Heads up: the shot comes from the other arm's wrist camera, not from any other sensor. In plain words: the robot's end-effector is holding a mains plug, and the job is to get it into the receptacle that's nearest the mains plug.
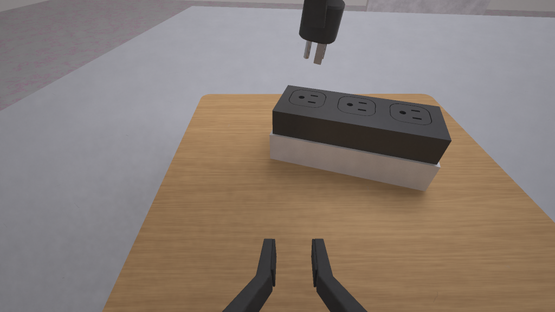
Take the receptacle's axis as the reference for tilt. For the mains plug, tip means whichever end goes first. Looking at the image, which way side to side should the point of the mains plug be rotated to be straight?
Right
